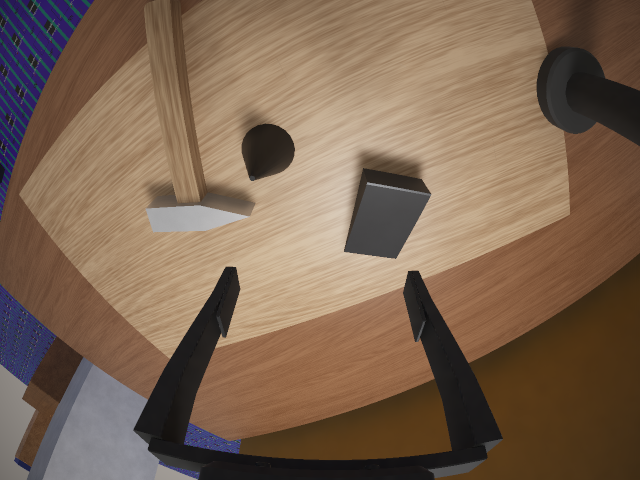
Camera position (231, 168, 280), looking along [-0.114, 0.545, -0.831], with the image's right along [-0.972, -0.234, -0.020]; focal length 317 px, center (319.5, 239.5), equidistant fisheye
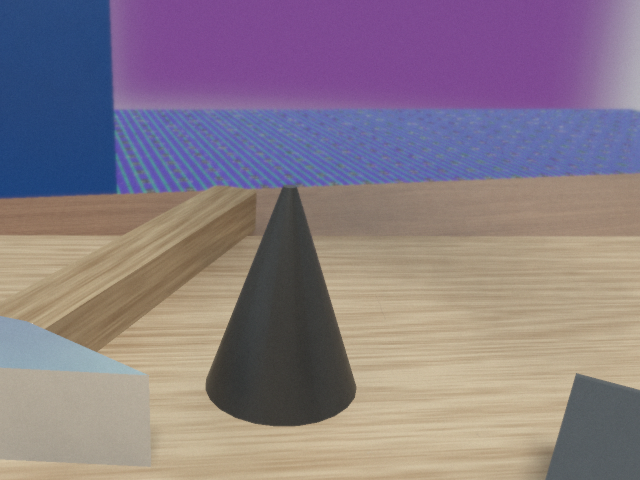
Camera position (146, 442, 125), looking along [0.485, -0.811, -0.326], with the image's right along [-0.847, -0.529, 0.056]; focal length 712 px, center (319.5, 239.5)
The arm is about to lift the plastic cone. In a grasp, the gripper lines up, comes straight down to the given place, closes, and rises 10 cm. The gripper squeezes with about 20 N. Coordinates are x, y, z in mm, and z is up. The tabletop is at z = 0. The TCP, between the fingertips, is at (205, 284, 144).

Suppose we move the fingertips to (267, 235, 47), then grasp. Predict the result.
The fingers miss it, and close on air.
